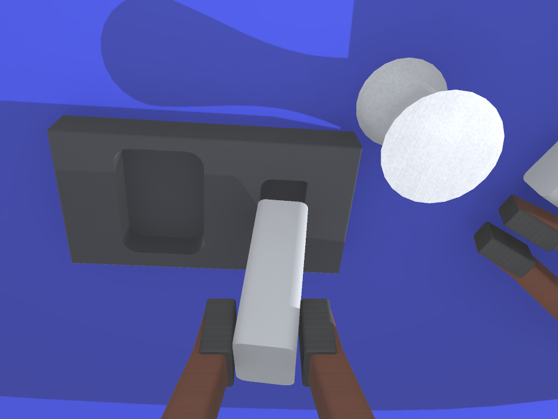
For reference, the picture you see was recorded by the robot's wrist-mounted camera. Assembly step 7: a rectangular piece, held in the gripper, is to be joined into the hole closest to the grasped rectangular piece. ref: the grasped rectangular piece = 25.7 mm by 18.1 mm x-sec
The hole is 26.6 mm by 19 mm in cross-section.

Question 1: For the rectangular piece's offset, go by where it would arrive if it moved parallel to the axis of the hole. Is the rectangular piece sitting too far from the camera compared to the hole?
Yes
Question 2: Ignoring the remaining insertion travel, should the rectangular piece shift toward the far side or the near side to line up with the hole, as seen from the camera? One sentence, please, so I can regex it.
It should shift toward the near side.
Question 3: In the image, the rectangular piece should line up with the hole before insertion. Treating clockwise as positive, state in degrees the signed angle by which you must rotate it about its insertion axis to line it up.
+4.0°
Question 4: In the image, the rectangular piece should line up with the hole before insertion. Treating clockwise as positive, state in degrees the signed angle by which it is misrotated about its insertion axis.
-4.0°
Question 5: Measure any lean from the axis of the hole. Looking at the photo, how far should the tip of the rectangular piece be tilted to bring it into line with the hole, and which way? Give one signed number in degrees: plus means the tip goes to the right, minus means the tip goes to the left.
-9.8°
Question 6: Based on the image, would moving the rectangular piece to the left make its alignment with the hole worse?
Yes
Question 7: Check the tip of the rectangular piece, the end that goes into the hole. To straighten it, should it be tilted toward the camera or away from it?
Away from it
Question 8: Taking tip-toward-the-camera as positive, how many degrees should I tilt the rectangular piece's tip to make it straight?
-16.0 degrees
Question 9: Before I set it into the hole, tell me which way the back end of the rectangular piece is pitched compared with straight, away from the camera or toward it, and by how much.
Away from the camera by 16.0°
